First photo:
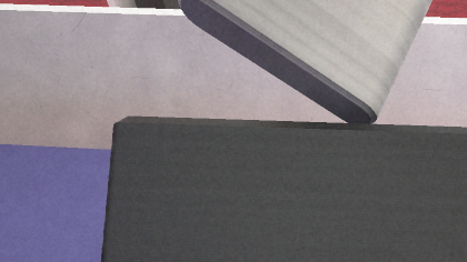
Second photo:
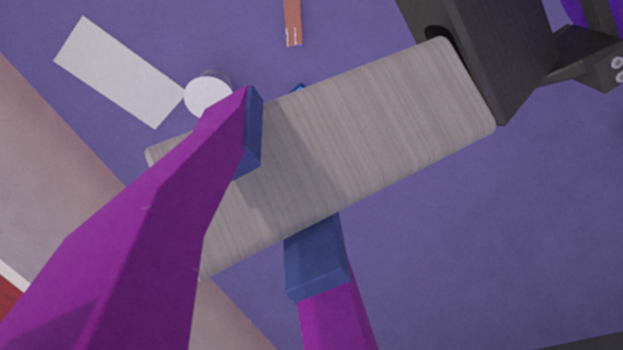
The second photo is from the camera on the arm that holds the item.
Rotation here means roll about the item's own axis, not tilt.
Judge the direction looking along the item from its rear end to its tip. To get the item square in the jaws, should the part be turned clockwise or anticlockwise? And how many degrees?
Clockwise, 31 degrees
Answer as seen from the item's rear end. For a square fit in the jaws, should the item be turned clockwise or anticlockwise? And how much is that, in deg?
Clockwise, 31 degrees
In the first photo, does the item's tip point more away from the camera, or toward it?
Toward
